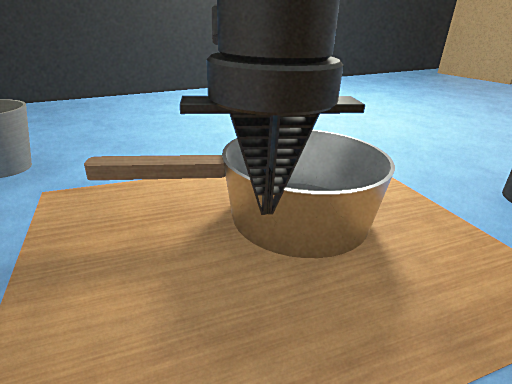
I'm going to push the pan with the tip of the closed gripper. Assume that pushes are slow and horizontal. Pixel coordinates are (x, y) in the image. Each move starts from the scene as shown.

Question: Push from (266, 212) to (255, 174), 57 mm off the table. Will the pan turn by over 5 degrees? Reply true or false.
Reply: true

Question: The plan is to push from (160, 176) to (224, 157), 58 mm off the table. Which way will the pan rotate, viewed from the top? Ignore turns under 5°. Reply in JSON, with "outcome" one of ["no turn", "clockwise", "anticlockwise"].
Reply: {"outcome": "clockwise"}
